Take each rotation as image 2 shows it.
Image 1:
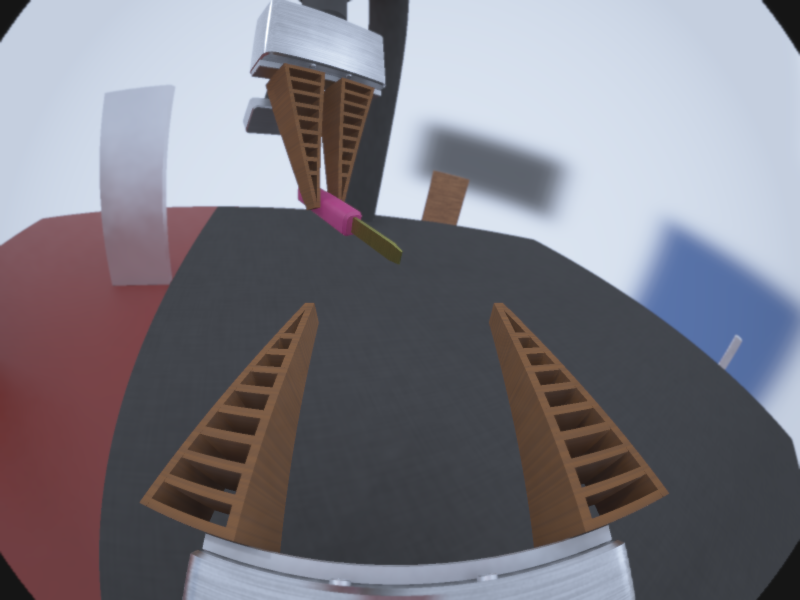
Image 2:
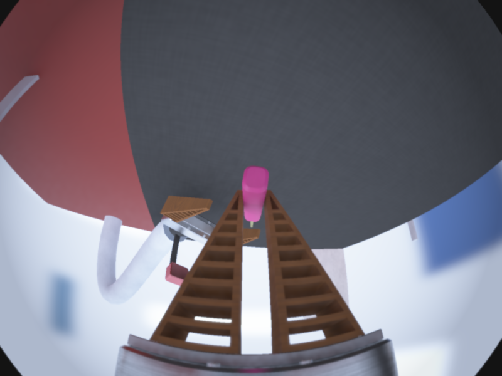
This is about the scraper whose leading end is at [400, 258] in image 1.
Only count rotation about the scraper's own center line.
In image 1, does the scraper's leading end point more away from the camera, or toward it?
toward
